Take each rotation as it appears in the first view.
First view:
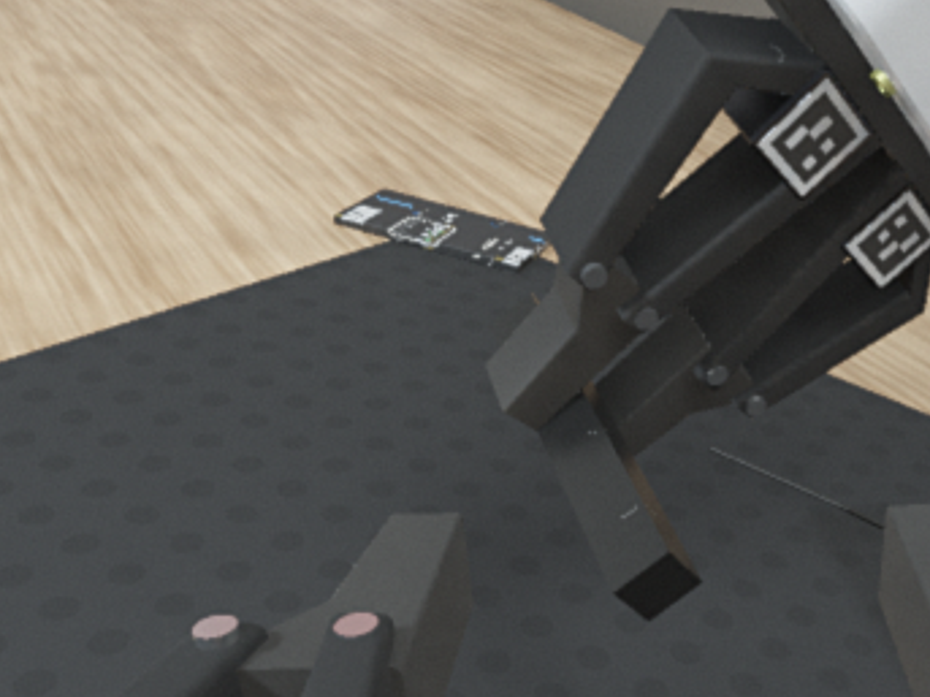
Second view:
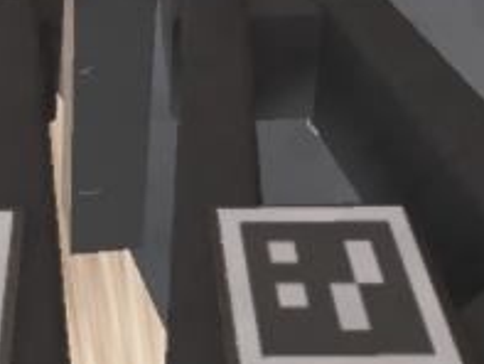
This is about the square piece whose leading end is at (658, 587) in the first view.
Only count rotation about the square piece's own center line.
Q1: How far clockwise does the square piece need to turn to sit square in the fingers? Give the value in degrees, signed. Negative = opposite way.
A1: -9
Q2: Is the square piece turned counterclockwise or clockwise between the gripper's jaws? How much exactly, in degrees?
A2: 9° clockwise
